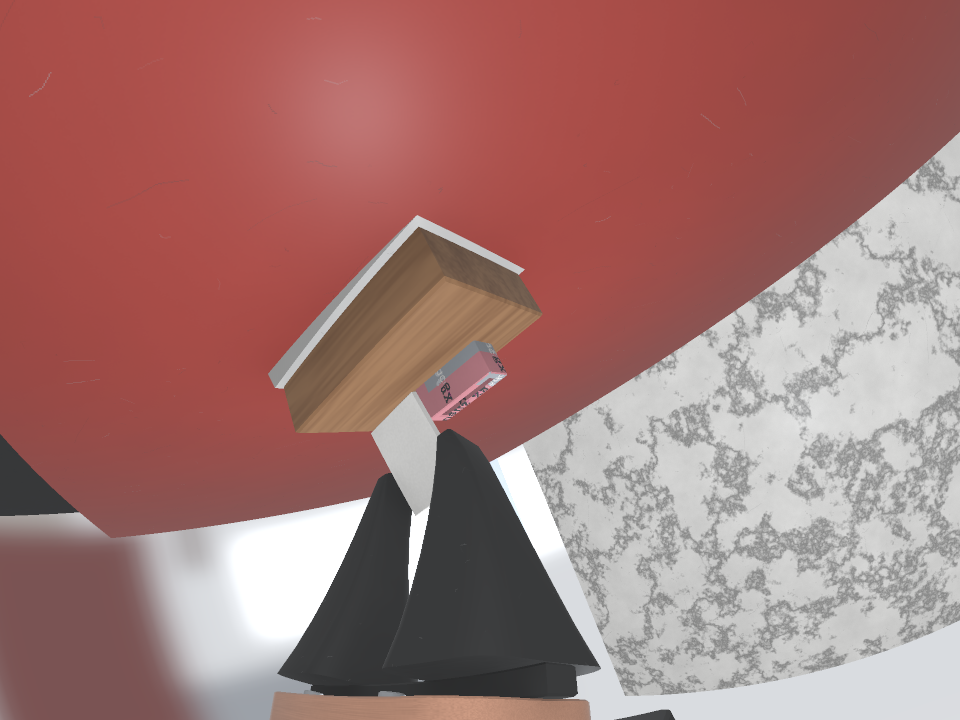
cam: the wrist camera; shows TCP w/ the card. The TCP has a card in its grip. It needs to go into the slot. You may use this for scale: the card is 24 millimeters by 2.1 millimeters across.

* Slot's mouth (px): (467, 398)
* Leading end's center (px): (392, 413)
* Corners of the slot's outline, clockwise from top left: (440, 416), (488, 378), (495, 379), (447, 416)
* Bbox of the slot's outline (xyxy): [440, 378, 495, 416]
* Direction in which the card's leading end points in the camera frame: [-0.52, -0.78, 0.36]
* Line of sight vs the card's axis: 69°
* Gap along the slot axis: 1 mm
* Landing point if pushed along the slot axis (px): (390, 410)
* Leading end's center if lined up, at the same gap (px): (468, 401)
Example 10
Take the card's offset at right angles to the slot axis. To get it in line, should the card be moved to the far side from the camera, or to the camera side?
To the far side from the camera, 20 mm.
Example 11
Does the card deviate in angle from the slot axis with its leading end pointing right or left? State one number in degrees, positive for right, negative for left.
-6
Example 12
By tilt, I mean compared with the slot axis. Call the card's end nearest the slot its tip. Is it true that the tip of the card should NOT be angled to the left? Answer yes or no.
yes
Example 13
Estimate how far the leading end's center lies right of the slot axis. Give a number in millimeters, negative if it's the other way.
-26
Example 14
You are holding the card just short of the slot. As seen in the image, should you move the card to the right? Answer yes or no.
Yes
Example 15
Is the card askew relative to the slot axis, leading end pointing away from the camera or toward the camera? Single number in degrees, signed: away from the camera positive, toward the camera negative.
-1
